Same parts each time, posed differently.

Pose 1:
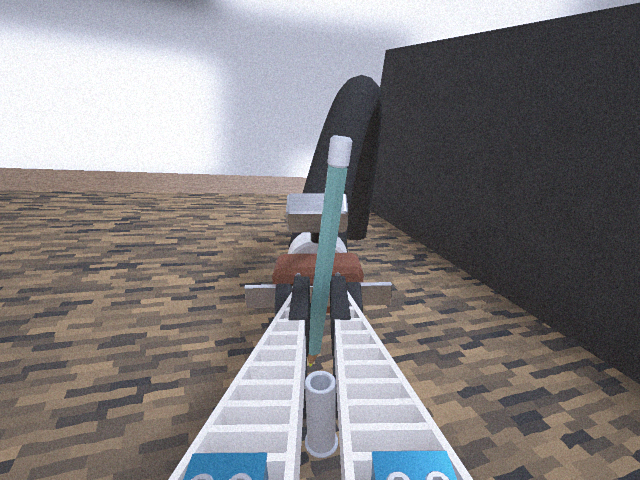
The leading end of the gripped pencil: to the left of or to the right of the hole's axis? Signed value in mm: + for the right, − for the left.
-4.8

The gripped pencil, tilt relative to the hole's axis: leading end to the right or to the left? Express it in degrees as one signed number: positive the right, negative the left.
-8

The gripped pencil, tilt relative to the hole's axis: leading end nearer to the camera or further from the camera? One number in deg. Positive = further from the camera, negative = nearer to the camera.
1
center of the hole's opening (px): [320, 381]
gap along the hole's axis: 10.5 mm

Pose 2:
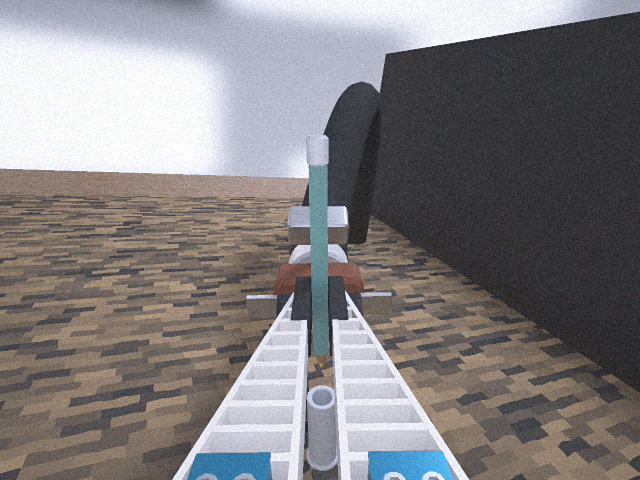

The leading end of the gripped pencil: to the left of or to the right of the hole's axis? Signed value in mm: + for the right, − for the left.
0.0

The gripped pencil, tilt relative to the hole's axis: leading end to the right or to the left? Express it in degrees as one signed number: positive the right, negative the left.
0

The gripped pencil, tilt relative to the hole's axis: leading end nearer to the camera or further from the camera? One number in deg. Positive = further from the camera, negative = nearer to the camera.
0
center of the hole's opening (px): [321, 396]
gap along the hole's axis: 20.6 mm

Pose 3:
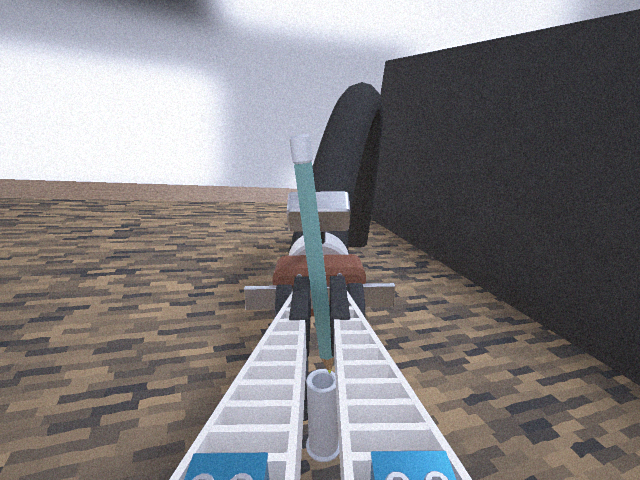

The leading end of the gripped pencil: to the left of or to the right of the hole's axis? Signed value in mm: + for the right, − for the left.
3.6

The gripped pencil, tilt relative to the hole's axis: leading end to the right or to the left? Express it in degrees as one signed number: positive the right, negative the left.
6

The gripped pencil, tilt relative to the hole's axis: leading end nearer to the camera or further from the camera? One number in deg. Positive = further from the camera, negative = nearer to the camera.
-5
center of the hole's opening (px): [322, 379]
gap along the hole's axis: 4.2 mm

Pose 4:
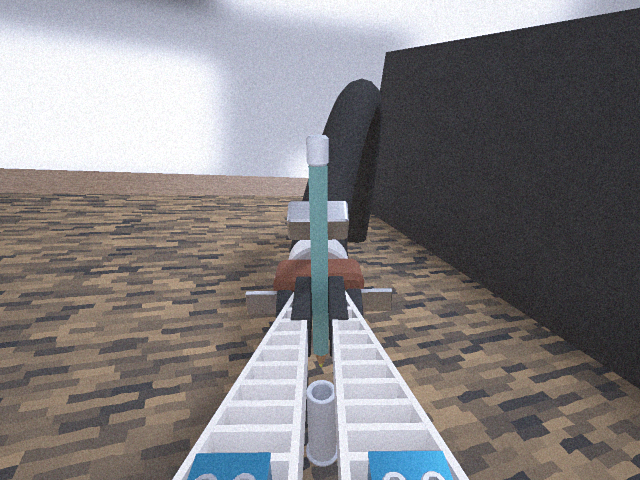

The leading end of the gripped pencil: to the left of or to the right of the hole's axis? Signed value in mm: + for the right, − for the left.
0.0

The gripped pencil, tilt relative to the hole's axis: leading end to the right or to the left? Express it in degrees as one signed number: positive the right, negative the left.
0

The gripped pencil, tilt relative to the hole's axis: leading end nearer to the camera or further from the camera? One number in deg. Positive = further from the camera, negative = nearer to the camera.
0
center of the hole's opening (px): [321, 391]
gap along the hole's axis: 16.2 mm

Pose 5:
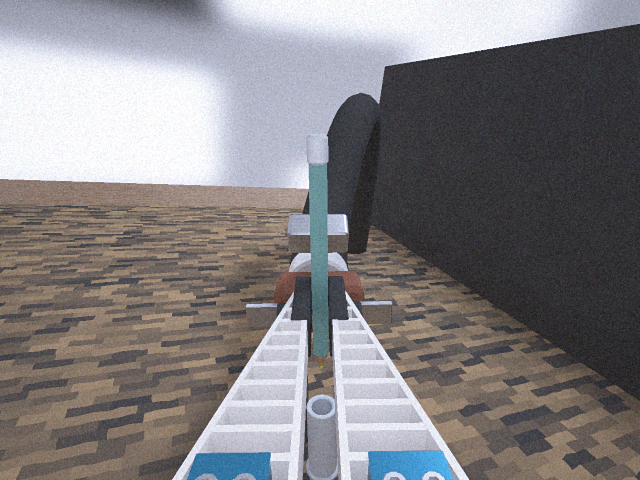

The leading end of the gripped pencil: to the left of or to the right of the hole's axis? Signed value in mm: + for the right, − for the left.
0.1

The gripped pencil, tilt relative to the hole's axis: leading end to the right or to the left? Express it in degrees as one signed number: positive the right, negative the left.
0

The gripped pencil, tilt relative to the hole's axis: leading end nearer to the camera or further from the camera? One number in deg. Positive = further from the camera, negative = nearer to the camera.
0
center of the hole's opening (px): [321, 405]
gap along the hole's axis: 23.1 mm

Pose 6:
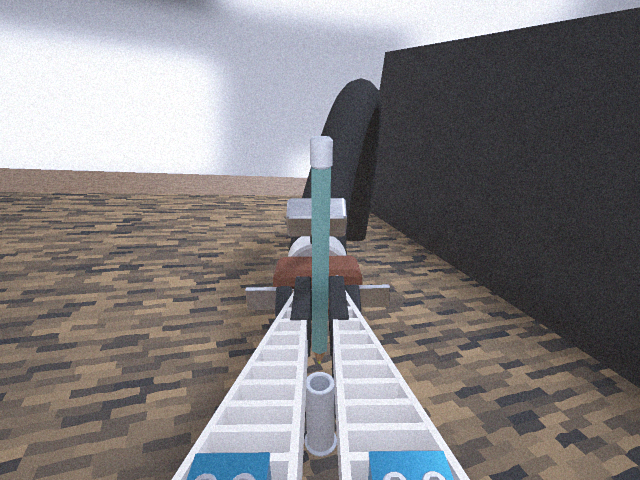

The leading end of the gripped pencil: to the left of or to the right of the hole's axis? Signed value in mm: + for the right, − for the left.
0.1

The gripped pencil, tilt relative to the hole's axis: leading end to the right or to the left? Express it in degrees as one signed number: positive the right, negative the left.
-1

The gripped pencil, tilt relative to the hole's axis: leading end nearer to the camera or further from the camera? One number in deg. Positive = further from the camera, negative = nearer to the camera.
3
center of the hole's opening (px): [319, 382]
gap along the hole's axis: 15.3 mm

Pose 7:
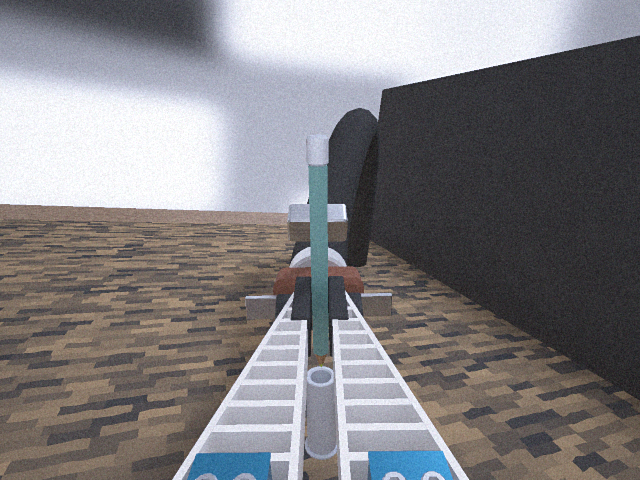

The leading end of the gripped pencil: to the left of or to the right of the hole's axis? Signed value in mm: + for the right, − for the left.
0.3

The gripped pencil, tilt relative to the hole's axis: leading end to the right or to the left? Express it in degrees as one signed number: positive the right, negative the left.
0

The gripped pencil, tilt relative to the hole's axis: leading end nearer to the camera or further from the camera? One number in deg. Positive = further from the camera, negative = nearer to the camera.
6
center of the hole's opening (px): [320, 375]
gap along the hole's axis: 6.4 mm

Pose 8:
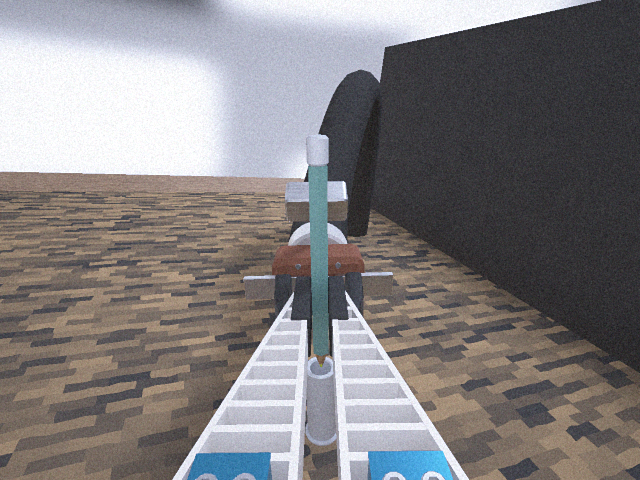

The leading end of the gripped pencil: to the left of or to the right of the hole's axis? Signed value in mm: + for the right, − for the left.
0.4

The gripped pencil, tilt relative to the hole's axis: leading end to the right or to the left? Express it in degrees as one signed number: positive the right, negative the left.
-1

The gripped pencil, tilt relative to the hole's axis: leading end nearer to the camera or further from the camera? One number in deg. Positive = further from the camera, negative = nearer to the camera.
0
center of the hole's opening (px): [320, 366]
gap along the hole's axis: 0.2 mm
